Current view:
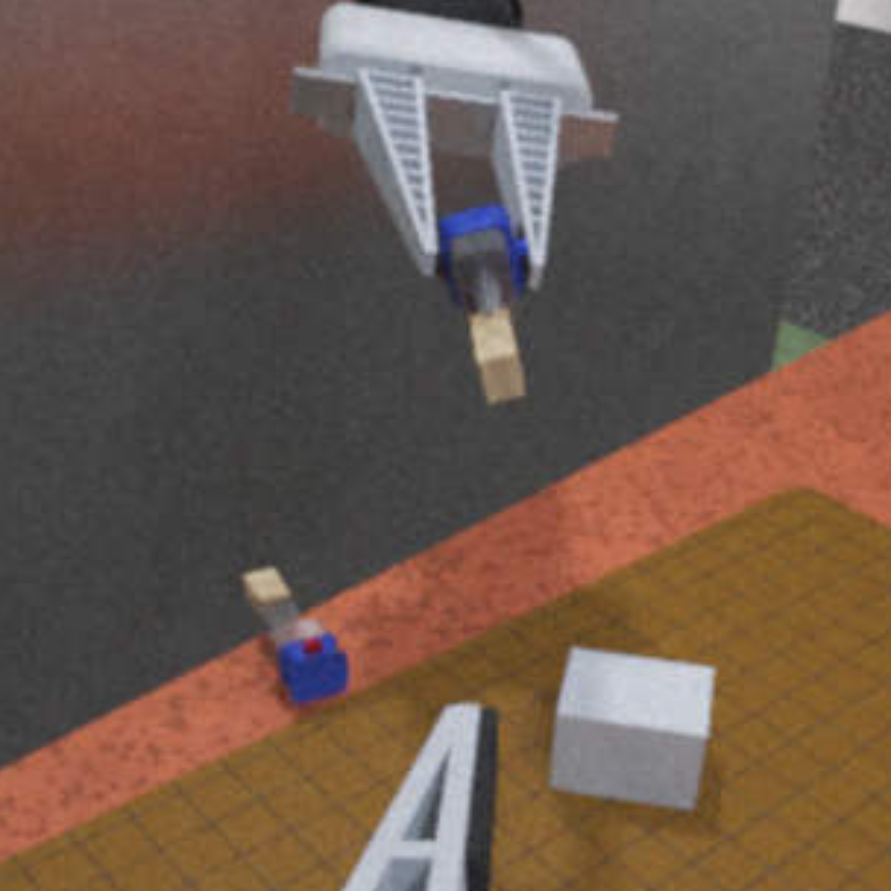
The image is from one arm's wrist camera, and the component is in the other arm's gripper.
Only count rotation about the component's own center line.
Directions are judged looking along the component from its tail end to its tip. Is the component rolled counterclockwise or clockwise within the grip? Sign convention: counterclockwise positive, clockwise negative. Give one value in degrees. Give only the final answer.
-22
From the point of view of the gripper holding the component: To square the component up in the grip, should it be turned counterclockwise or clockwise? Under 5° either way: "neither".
Counterclockwise
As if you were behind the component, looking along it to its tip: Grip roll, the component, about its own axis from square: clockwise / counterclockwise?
Clockwise
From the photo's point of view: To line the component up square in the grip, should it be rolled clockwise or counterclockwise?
Clockwise
